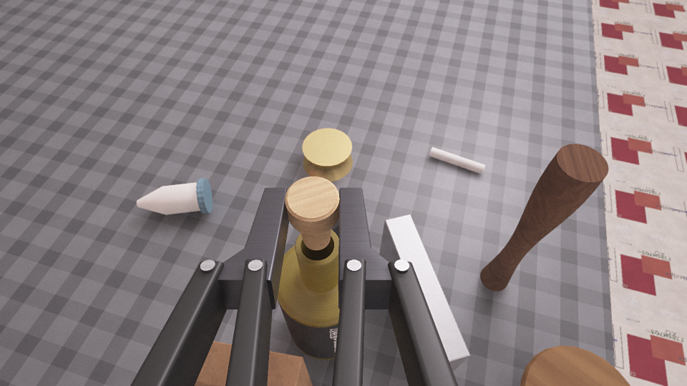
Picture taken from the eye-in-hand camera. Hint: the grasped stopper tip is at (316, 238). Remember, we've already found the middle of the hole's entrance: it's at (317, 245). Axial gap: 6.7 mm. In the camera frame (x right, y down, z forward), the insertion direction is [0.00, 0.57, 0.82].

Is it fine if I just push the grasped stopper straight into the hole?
Yes. It's lined up and straight, so slide it straight in.

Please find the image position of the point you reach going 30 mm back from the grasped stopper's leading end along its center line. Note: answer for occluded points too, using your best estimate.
(312, 202)

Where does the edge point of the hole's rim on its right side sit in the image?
(334, 243)

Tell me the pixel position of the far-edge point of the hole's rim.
(315, 230)

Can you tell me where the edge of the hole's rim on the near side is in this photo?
(319, 260)

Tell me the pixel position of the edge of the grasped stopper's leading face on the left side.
(303, 239)

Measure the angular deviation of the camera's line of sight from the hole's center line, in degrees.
27 degrees

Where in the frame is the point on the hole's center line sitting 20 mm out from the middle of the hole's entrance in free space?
(315, 223)

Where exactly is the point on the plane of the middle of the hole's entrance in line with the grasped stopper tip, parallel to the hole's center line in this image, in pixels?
(317, 244)
